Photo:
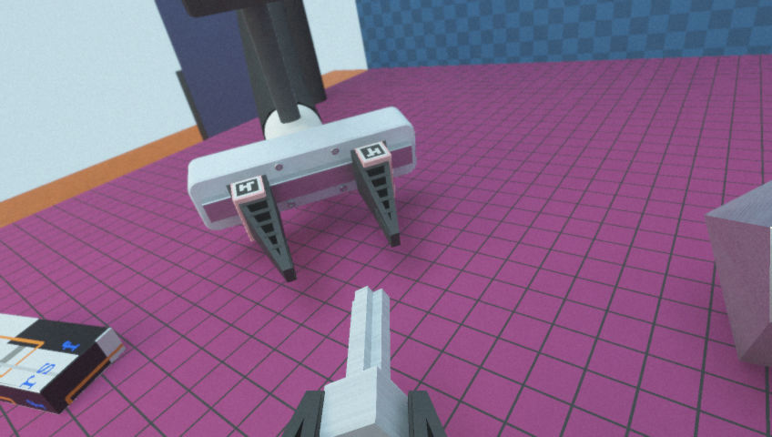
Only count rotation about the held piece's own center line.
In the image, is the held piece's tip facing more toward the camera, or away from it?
away

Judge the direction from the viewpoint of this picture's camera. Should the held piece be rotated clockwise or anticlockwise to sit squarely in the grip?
clockwise

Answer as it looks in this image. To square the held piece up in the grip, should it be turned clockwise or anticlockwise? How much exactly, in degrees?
clockwise, 31 degrees

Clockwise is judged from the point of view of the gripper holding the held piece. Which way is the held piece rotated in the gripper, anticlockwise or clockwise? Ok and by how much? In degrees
anticlockwise, 31 degrees

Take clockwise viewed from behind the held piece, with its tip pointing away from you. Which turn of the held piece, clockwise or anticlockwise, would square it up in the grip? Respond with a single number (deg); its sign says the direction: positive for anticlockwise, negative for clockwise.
-31
